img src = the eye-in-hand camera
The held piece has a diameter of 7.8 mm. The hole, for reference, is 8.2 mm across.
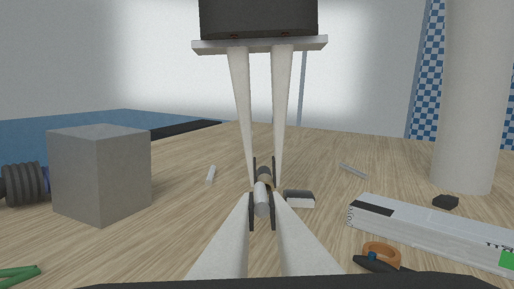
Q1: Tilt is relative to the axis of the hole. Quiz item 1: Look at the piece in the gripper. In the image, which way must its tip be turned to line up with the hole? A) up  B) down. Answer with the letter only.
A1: A

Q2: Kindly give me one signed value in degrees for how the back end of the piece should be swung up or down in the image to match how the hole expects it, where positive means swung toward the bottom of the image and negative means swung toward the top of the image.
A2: +4°

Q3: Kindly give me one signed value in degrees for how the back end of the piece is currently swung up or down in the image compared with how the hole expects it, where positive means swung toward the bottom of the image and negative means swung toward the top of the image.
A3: -4°

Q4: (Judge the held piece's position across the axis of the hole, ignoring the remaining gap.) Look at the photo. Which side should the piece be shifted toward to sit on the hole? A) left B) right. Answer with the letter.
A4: B

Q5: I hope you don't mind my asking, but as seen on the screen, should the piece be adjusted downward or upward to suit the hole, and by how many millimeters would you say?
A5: Downward, 5.1 mm
